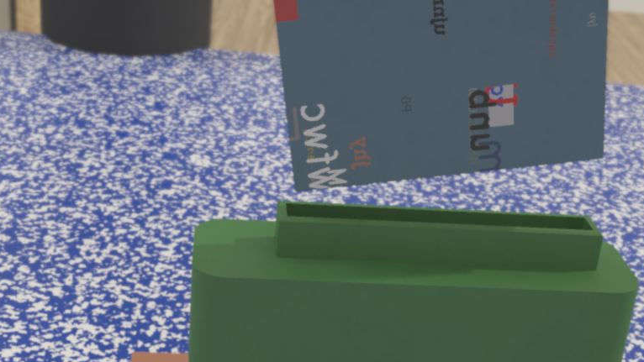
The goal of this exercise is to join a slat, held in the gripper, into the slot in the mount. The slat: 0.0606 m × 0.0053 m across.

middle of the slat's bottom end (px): x=447, y=170
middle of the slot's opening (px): x=440, y=216
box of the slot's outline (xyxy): [285, 203, 593, 230]
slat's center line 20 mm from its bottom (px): x=444, y=73
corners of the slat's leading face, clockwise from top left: x=293, y=180, x=596, y=148, x=603, y=159, x=294, y=192
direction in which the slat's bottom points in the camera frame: [0.08, 0.88, 0.47]
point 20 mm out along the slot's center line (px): x=453, y=122
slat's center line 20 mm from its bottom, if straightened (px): x=461, y=71
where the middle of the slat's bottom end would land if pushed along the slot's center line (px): x=441, y=216

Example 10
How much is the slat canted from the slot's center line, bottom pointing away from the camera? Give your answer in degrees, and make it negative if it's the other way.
+5

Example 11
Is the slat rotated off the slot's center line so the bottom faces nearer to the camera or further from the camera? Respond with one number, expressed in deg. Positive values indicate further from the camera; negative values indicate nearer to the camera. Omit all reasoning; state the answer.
+5

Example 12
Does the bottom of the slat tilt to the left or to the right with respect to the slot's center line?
right

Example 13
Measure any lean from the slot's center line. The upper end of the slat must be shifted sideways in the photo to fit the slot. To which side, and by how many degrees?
Right, 9°
